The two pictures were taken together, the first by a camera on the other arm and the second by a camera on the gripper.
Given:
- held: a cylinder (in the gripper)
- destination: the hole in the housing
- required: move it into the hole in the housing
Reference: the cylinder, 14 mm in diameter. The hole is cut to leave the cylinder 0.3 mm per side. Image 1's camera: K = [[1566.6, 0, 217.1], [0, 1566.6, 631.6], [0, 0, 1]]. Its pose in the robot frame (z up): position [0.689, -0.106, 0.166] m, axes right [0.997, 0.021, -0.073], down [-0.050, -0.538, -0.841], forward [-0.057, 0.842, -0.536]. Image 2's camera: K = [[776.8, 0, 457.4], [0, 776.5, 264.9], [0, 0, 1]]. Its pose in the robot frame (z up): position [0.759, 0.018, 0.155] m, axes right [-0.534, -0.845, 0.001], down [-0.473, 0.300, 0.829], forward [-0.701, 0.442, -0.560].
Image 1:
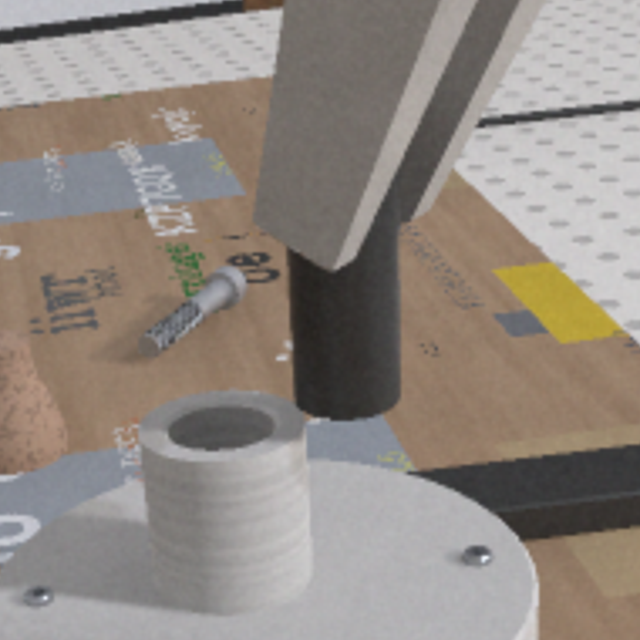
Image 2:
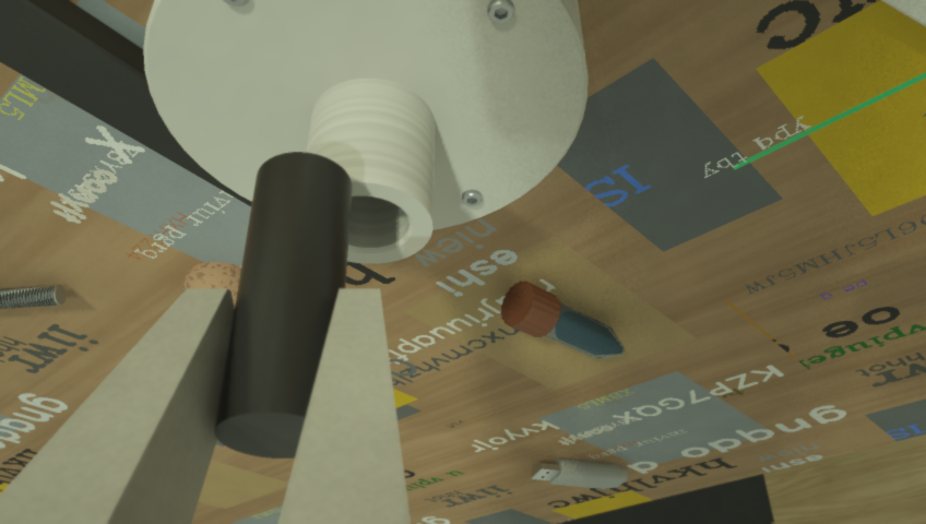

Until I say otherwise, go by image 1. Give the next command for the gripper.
Move the cylinder 16.9 mm to the left and 2.3 mm away from the viewer. Then guide it straight in.
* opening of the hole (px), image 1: (221, 424)
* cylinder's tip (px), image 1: (347, 396)
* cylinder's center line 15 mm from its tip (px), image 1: (344, 288)
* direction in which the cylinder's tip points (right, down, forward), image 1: [0.07, 0.83, 0.56]
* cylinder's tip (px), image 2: (304, 184)
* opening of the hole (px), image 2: (365, 226)
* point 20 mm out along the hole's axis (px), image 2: (356, 330)
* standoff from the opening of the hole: 3.9 mm
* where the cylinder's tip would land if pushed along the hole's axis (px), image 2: (307, 164)
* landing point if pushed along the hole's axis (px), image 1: (348, 423)
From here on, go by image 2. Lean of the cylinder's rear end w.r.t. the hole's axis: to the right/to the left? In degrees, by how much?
right, 1°
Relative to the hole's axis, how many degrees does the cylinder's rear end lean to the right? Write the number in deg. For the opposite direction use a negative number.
1
